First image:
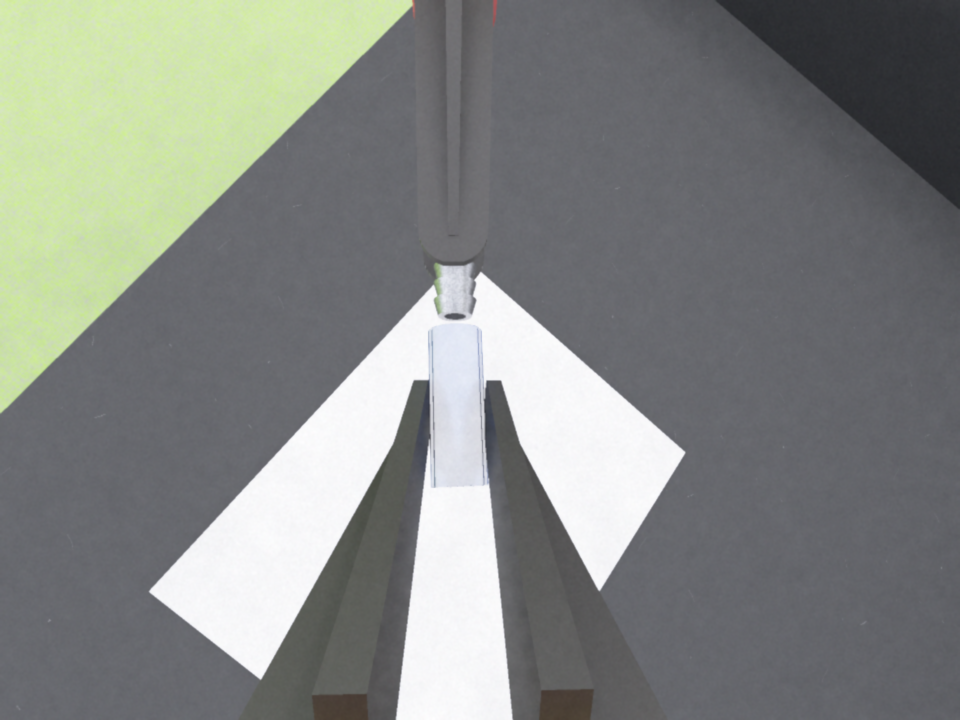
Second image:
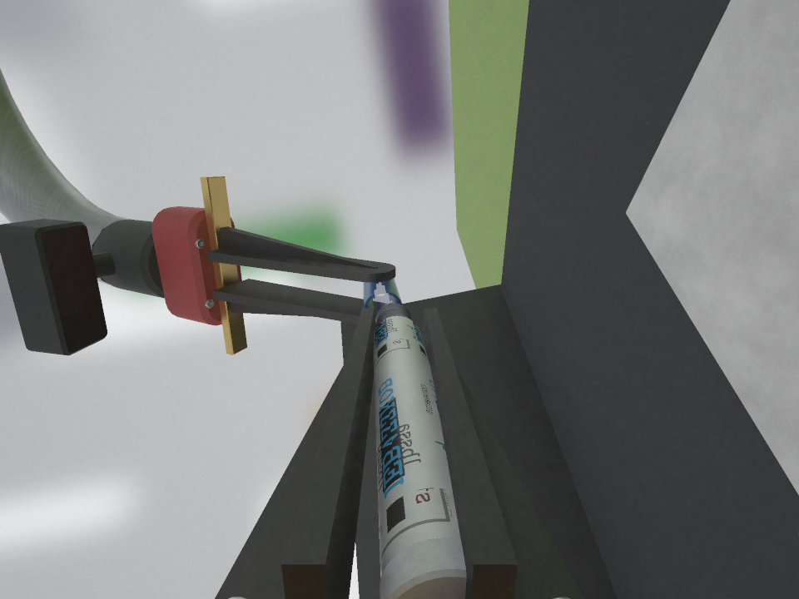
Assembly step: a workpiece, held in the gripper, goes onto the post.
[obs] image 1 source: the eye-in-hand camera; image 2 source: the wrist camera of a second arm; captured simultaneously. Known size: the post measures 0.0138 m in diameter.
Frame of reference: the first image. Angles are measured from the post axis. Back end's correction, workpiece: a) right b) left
b
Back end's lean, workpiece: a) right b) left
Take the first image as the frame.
a
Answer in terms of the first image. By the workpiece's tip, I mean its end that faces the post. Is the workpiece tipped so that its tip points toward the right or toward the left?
Its tip points toward the left.
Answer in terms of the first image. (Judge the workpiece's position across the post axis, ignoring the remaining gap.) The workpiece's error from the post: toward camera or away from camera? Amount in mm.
Toward camera, 3.5 mm.
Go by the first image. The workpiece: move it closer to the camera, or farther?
Farther
